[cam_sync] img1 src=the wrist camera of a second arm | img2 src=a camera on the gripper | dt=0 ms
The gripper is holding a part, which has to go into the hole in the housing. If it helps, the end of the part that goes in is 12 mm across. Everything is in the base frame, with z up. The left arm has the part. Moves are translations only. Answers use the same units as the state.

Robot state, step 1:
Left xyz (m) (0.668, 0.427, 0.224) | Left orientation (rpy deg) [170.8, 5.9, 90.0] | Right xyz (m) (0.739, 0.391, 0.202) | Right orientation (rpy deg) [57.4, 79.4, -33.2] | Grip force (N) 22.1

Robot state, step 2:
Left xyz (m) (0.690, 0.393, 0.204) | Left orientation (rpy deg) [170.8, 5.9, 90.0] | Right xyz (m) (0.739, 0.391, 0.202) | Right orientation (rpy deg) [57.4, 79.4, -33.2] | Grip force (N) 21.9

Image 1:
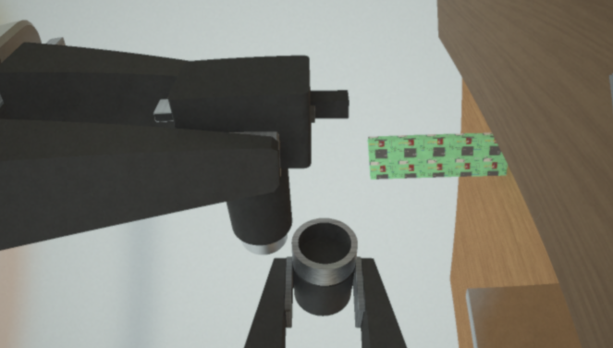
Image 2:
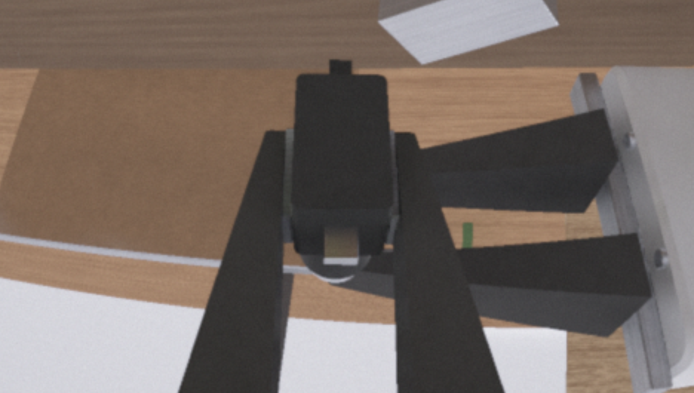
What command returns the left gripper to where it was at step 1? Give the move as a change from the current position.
(-0.022, 0.034, 0.020)
